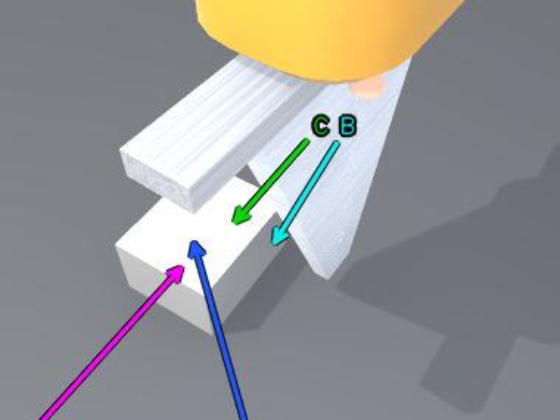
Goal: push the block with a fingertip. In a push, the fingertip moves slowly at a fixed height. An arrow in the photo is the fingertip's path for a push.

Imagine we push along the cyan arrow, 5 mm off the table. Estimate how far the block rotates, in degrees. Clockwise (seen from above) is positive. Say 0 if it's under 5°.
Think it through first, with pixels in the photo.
The push goes from (336, 143) to (275, 241).
In the photo, it goes mostly down.
The center of mass is at (206, 243). Projected to the push's height, it's at (208, 253).
The push's line passes right of the center of mass.
Pushing down, right of the center of mass, turns it clockwise.
Answer: 23
